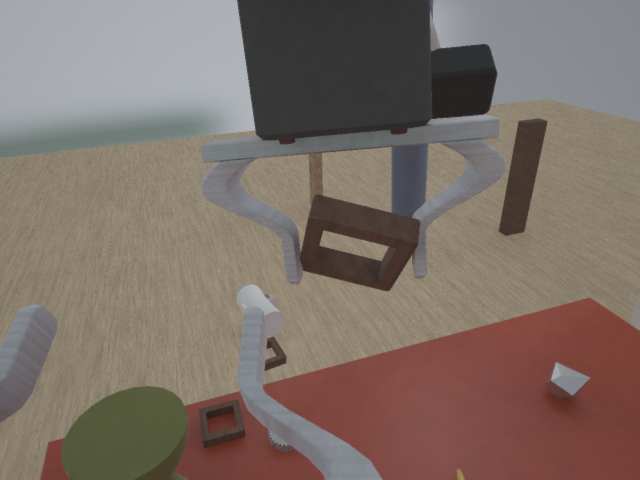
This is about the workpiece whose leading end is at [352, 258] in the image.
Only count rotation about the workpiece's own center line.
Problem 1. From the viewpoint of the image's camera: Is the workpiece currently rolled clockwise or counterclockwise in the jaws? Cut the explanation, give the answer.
Clockwise
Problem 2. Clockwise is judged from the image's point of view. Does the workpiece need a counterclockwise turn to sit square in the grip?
Yes
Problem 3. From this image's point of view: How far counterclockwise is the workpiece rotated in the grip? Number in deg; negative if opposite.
-17
